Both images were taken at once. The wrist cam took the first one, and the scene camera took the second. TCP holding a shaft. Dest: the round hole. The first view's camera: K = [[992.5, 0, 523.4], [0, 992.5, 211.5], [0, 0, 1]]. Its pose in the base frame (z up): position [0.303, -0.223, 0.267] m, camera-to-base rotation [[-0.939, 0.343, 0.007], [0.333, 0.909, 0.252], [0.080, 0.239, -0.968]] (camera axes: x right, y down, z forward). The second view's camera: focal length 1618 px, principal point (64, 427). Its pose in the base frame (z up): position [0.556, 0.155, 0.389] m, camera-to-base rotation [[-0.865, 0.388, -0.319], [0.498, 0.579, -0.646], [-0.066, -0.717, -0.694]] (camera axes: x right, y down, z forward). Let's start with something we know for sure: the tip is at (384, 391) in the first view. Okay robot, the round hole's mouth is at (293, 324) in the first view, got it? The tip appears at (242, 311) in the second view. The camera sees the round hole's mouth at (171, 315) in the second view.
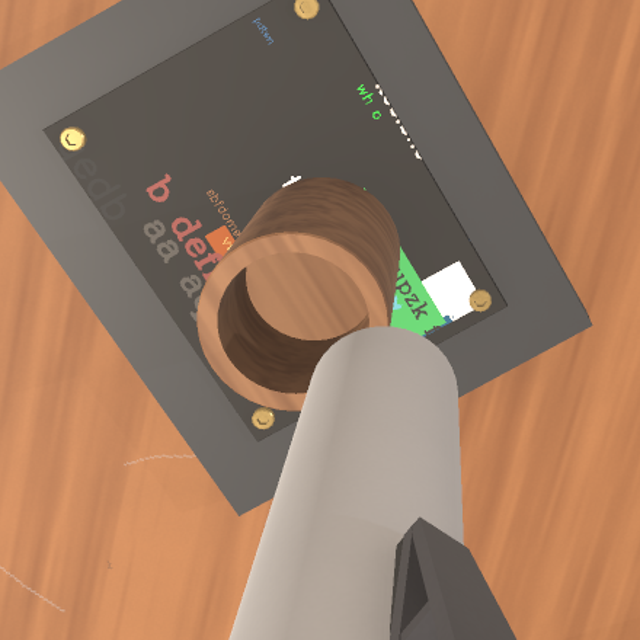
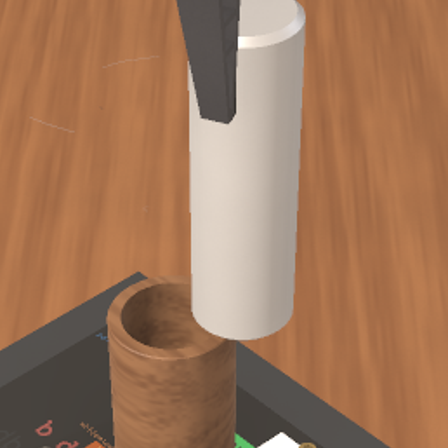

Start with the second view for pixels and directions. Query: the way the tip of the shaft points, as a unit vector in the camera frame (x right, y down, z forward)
[0.07, 0.72, 0.69]

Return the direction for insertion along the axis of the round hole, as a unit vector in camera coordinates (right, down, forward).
[0.07, 0.72, 0.69]

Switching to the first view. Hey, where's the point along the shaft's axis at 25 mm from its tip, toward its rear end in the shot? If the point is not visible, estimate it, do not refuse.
(377, 448)

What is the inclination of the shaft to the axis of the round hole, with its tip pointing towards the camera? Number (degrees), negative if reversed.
0

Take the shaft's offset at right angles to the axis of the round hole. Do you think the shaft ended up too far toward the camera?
No

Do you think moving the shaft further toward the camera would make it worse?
No

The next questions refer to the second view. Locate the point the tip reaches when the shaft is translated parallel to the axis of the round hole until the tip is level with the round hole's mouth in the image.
(242, 330)

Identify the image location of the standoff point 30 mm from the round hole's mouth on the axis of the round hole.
(169, 236)

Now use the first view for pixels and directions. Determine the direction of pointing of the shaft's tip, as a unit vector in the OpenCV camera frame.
[-0.08, -0.24, 0.97]

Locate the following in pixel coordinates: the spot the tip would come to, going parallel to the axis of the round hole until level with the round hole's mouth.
(386, 376)

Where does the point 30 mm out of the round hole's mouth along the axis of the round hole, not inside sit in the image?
(269, 382)
